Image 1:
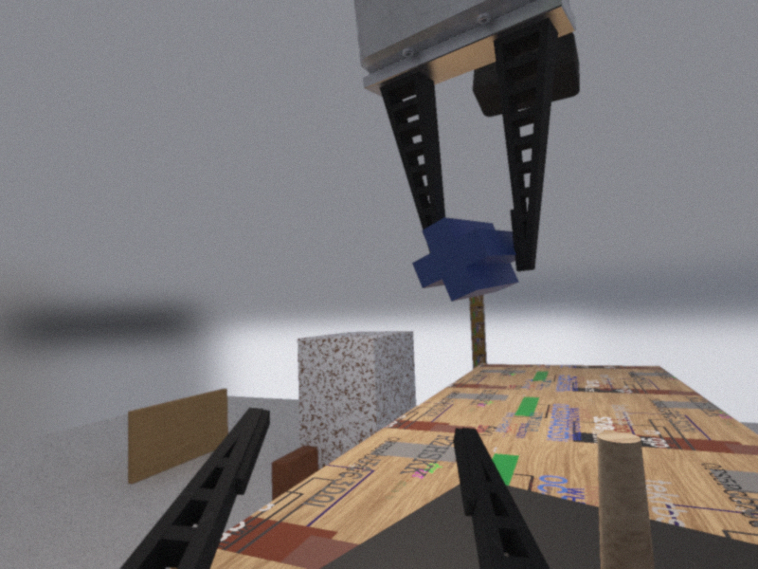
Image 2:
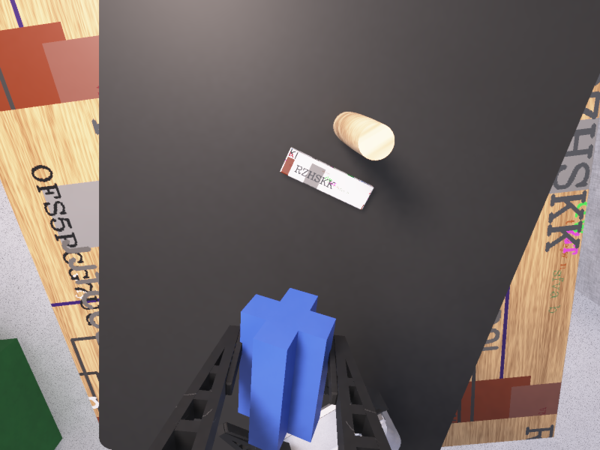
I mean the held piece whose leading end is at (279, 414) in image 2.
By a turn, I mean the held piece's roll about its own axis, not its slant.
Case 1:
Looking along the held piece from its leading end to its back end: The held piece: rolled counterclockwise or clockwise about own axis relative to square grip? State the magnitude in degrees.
counterclockwise, 19 deg
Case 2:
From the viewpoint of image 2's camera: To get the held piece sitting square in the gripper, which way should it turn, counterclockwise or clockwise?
counterclockwise
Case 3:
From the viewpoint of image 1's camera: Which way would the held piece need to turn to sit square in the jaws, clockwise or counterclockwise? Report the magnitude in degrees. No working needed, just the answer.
clockwise, 19 deg
